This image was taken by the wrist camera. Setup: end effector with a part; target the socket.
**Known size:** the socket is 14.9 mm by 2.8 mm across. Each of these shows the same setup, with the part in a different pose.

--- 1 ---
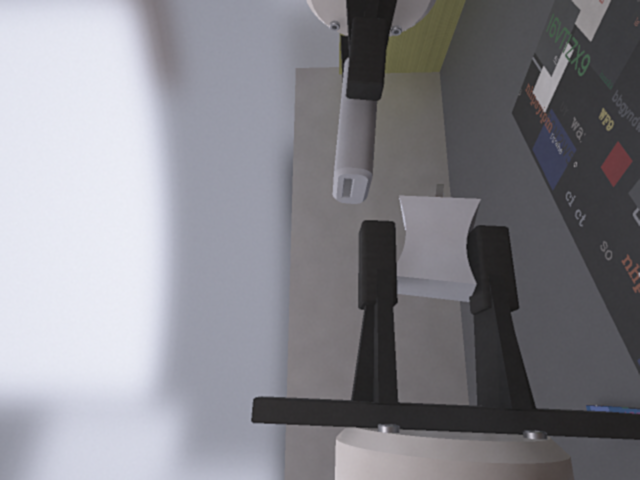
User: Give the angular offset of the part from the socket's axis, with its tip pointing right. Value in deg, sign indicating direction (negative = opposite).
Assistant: 4.2

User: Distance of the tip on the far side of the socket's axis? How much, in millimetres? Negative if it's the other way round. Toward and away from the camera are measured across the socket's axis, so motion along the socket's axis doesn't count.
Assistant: -2.9
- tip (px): (439, 193)
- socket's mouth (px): (347, 188)
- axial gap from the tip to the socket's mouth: 2.5 mm

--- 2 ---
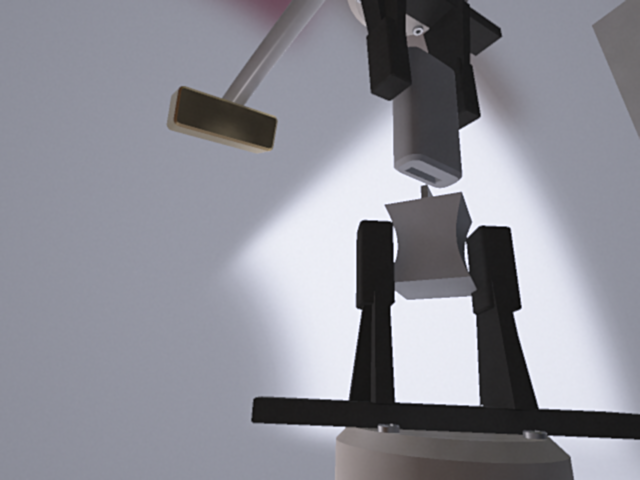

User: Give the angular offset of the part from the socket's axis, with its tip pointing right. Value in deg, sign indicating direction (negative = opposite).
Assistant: -0.8

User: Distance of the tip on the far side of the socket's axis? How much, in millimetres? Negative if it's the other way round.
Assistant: -5.3
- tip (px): (428, 194)
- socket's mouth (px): (424, 175)
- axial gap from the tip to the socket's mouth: 9.9 mm
